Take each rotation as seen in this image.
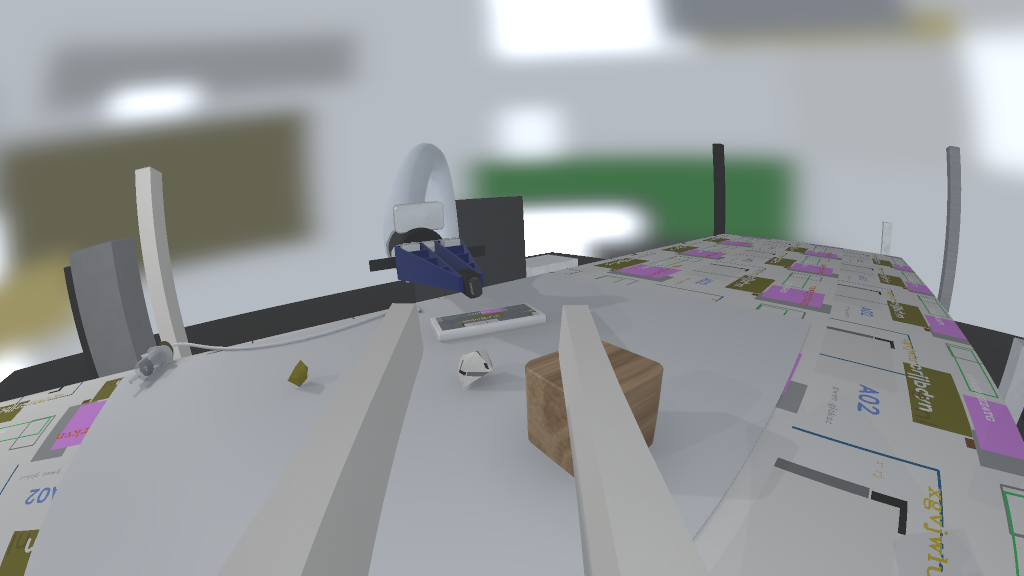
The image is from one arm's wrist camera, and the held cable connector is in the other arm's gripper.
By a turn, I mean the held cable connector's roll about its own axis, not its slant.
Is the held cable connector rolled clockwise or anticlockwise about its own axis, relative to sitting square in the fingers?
Anticlockwise
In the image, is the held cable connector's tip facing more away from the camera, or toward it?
Toward
